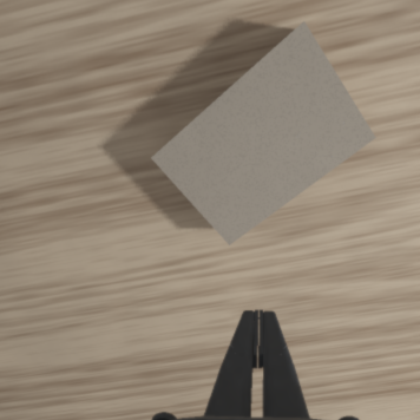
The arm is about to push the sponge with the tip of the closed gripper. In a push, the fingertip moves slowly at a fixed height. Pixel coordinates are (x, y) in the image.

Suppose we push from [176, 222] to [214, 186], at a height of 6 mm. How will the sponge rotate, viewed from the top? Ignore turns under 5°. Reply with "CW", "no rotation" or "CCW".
no rotation
